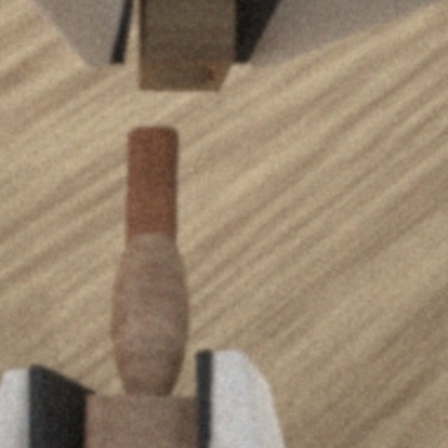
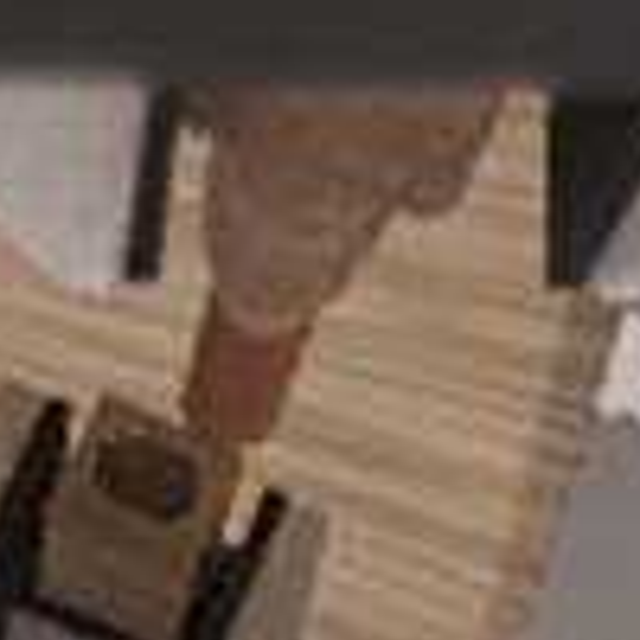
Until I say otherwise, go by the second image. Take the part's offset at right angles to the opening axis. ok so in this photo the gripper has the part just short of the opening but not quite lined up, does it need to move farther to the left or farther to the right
farther to the left

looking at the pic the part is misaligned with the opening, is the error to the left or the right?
to the right

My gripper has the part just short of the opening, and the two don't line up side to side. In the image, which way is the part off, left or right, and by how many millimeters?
Right, 4 mm

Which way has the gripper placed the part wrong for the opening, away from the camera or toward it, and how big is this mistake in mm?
Away from the camera, 2 mm.

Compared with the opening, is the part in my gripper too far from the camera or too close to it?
It's too far from the camera.

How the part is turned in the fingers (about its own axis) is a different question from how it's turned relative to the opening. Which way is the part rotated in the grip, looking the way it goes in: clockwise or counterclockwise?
clockwise

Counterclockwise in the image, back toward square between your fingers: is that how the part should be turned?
Yes
